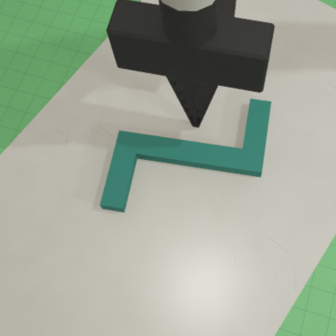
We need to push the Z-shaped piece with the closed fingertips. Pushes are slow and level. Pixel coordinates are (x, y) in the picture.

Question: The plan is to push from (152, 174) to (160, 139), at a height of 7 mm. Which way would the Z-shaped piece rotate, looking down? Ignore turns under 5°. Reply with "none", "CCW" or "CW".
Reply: CW
